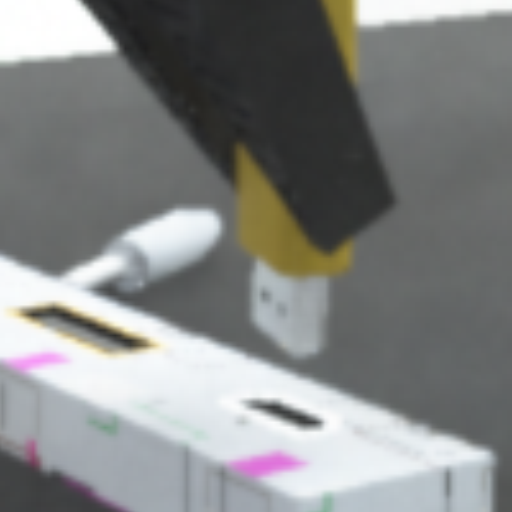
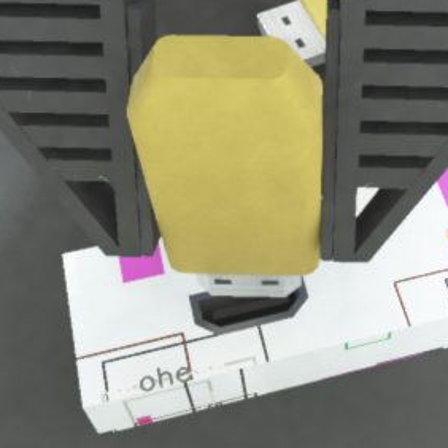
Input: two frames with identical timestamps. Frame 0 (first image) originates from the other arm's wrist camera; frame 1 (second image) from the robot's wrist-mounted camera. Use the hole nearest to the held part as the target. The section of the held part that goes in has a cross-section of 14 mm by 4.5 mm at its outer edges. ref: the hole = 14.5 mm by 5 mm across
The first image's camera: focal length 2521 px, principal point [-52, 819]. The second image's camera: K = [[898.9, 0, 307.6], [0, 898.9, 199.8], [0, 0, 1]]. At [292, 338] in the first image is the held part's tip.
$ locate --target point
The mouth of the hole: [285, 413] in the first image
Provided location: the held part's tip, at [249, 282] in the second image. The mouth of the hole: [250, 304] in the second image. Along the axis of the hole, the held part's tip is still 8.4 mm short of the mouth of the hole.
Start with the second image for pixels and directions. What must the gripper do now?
Roll the held part 16.3 degrees counterclockwise, as seen from its upper end. Shift the held part 0.9 mm farther from the camera. Then guide it straight in.

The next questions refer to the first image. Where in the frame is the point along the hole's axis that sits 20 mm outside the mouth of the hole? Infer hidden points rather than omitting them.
[287, 235]

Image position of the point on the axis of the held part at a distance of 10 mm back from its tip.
[293, 249]

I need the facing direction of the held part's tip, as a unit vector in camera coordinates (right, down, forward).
[0.05, 0.90, 0.43]

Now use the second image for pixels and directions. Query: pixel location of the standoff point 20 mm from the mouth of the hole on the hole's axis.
[240, 232]

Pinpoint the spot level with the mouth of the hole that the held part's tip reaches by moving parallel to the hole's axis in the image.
[253, 309]

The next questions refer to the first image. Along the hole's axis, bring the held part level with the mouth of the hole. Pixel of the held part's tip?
[291, 411]

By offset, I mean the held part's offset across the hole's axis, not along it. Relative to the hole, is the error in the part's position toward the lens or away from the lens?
Away from the lens

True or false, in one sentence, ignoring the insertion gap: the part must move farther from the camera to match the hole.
False, it must not move farther from the camera.
